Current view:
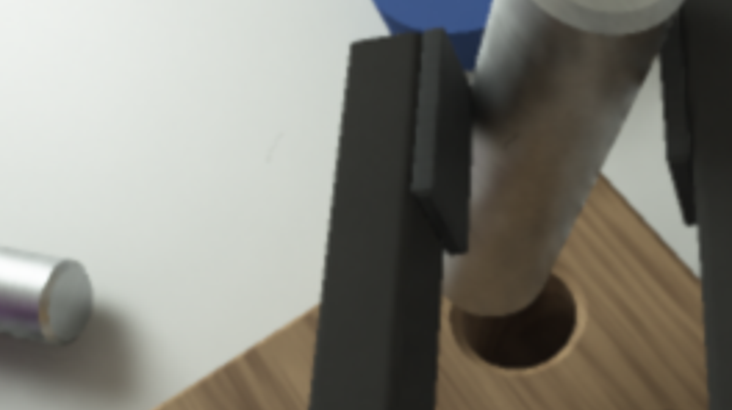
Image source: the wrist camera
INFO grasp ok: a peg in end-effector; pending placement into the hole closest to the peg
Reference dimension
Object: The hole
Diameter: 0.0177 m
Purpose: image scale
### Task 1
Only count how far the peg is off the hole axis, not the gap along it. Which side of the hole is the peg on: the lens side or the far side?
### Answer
the far side
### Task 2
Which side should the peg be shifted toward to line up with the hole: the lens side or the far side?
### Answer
the lens side
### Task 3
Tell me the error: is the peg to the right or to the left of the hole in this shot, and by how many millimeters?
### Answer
To the left, 2.4 millimeters
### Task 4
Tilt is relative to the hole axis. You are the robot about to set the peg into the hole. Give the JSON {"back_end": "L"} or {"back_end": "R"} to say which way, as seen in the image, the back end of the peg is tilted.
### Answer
{"back_end": "R"}
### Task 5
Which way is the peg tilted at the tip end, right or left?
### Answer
Left
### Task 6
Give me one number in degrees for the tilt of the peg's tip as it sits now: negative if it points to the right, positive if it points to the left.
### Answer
+14°
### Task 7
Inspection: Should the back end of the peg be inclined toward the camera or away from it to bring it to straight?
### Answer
The back end should be inclined 9° away from the camera.
